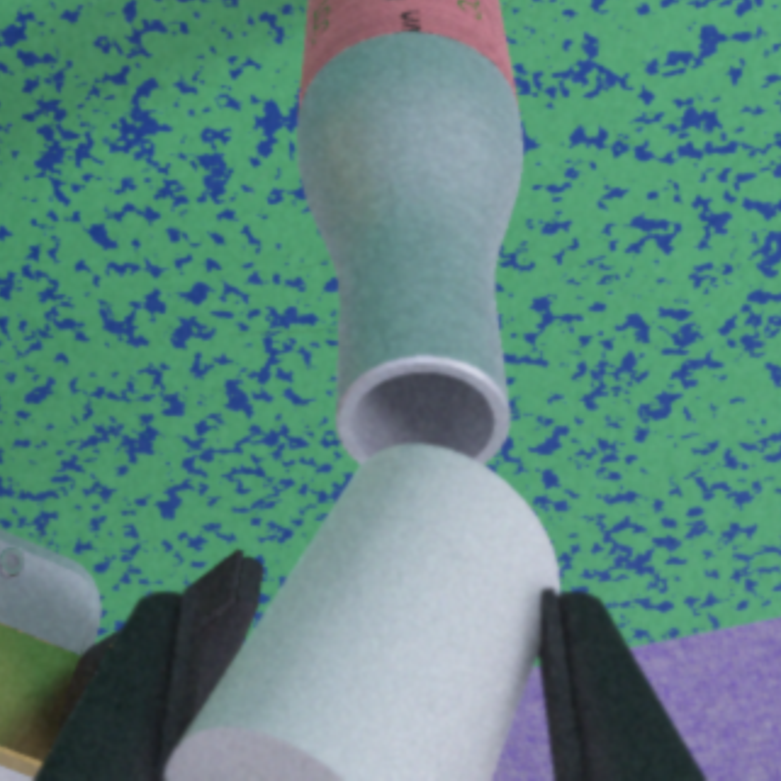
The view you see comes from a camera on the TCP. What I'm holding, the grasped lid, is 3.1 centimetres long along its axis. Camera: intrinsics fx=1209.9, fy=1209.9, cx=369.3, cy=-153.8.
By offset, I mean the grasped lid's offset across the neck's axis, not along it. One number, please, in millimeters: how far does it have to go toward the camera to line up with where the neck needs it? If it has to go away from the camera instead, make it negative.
+2.6 mm
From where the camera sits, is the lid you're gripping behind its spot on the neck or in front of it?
Behind
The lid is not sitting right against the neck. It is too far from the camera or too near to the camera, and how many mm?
Too far from the camera, by 2.6 mm.
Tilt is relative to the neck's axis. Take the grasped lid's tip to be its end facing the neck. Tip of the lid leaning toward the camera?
No
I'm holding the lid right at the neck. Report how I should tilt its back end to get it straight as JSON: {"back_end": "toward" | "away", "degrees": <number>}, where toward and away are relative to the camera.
{"back_end": "away", "degrees": 12}
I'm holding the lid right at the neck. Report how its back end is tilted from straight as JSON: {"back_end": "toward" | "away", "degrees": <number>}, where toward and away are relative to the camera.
{"back_end": "toward", "degrees": 12}
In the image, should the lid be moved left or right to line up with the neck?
Left
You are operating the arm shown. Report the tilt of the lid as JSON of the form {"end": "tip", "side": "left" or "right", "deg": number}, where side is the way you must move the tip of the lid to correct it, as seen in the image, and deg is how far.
{"end": "tip", "side": "left", "deg": 24}
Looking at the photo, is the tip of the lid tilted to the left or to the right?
To the right.
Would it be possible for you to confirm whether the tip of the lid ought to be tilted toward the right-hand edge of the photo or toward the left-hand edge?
It ought to be tilted toward the left-hand edge.
